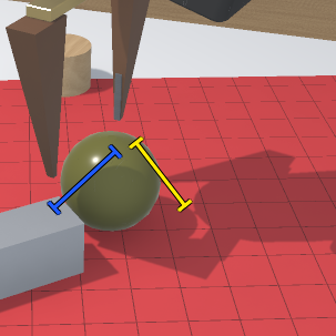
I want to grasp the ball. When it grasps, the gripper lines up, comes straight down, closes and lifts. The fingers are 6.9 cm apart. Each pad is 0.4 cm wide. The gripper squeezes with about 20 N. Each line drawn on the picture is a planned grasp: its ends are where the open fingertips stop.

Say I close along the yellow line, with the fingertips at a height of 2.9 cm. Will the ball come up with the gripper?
No
